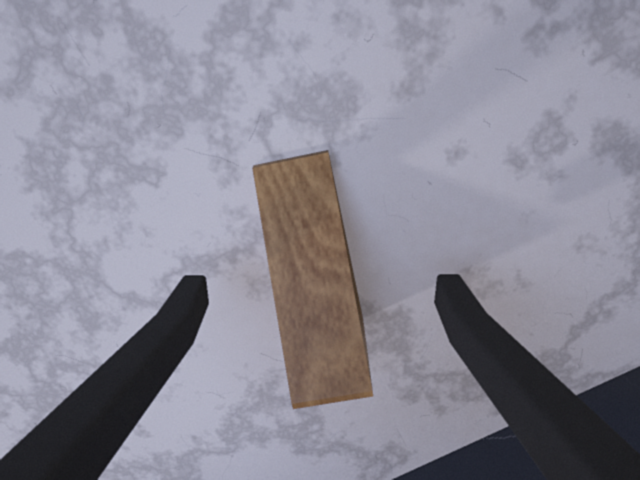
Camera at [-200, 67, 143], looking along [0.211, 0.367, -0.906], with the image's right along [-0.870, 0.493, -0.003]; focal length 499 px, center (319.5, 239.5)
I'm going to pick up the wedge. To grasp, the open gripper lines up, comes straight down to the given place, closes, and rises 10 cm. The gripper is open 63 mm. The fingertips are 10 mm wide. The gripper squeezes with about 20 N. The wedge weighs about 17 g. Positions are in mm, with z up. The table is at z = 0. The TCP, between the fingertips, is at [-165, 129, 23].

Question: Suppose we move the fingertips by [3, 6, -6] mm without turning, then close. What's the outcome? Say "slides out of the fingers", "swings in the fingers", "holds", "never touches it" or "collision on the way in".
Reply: holds

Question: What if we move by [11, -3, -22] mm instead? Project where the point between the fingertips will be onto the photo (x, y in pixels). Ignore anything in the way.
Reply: [287, 262]

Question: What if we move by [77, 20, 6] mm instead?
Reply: [138, 451]
